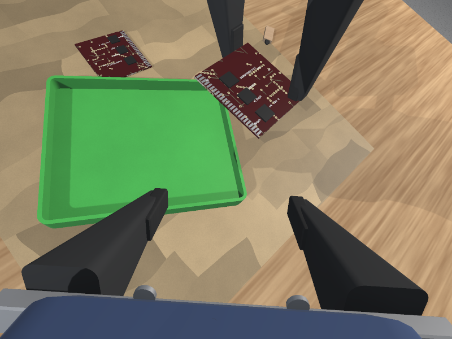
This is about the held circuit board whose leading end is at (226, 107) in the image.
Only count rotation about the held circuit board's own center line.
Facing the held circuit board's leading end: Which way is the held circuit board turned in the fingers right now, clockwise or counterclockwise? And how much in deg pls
20 degrees clockwise

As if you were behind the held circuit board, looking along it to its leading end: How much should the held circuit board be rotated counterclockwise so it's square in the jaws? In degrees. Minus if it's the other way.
-20

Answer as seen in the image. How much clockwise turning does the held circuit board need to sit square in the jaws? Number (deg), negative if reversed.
-20

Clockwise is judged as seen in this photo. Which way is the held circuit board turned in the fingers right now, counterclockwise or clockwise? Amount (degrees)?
20 degrees clockwise
